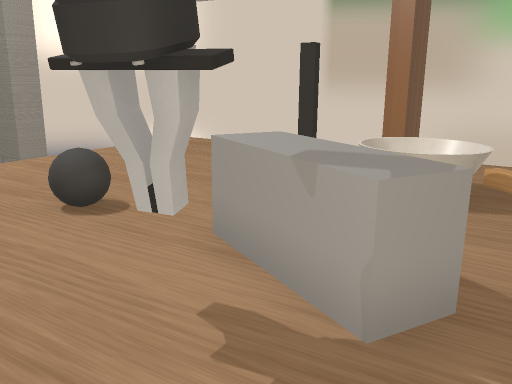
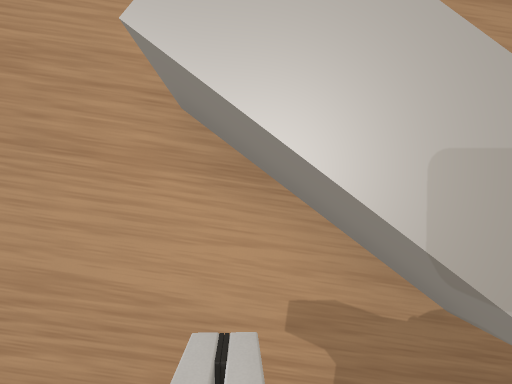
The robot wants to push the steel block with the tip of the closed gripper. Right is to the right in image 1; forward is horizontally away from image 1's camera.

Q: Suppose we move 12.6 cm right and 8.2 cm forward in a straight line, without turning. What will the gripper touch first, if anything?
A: The steel block
